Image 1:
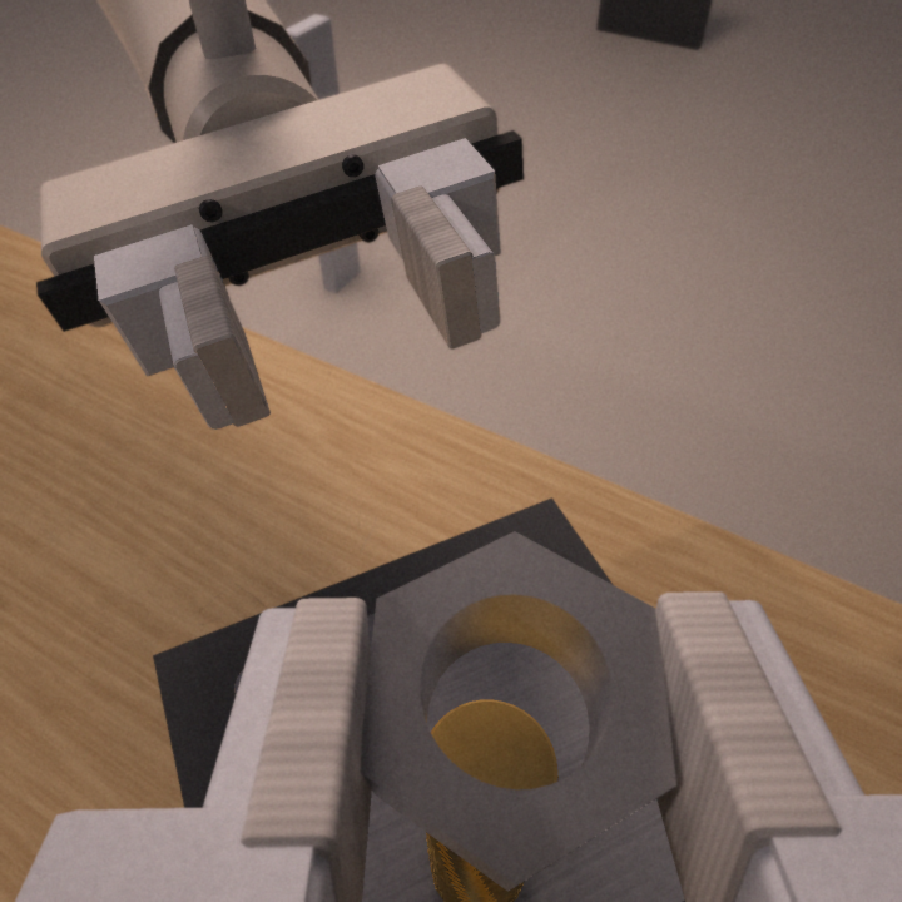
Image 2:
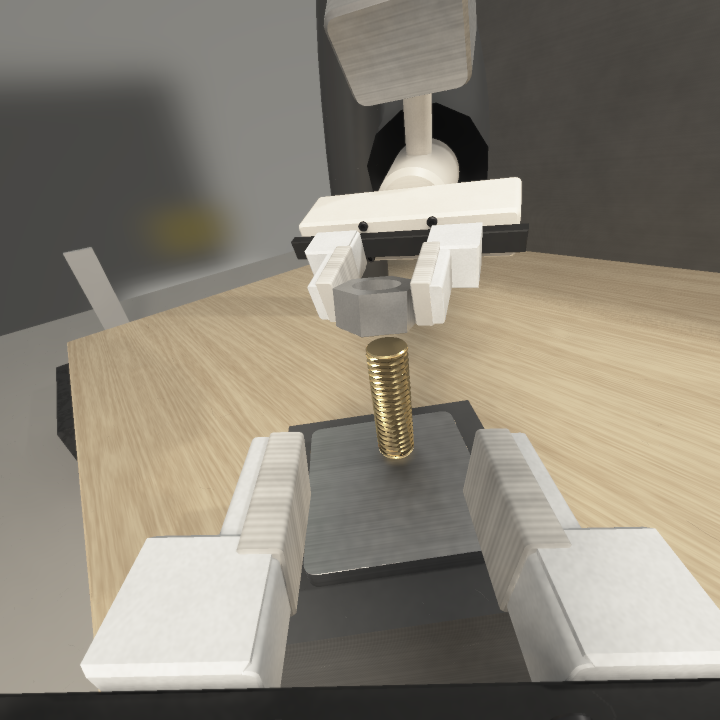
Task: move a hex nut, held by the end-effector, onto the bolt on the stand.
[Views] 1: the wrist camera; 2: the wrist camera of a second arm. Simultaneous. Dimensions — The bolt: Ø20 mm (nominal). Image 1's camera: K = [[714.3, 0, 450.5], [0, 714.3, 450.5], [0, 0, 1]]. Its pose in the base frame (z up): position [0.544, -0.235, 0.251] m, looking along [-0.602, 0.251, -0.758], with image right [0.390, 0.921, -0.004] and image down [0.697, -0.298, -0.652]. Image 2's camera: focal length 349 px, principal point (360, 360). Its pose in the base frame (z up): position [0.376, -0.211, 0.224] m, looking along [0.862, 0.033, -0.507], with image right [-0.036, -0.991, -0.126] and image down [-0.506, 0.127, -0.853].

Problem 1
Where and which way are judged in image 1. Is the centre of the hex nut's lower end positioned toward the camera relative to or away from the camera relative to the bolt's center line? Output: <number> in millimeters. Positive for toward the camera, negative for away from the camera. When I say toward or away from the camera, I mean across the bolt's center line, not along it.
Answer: -2.0
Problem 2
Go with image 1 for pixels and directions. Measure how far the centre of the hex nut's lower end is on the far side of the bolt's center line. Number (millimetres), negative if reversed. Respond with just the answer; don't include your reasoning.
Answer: 2.0
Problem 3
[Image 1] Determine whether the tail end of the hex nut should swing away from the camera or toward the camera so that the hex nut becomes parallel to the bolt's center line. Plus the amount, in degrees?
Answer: Away, 7.3°
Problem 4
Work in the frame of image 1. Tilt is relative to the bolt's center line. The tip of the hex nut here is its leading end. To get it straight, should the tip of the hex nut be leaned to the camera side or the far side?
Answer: Lean it 7.3° to the camera side.
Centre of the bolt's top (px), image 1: (489, 765)
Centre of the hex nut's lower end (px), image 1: (507, 721)
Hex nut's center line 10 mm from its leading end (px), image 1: (512, 701)
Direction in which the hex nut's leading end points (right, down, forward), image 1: [0.02, 0.55, 0.84]
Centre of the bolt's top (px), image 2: (386, 346)
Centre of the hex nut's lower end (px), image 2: (378, 323)
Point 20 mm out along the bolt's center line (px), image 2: (382, 305)
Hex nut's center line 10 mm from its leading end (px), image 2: (377, 300)
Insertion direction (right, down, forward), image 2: [0.13, 0.85, 0.51]
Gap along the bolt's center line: 12.3 mm
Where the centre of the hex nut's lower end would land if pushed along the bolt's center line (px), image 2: (381, 347)
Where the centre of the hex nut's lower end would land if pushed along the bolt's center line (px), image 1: (503, 753)
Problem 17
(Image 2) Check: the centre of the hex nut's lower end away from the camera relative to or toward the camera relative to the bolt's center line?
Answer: Toward
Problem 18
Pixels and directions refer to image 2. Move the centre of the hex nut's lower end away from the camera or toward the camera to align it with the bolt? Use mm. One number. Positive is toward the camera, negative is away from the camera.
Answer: -0.8
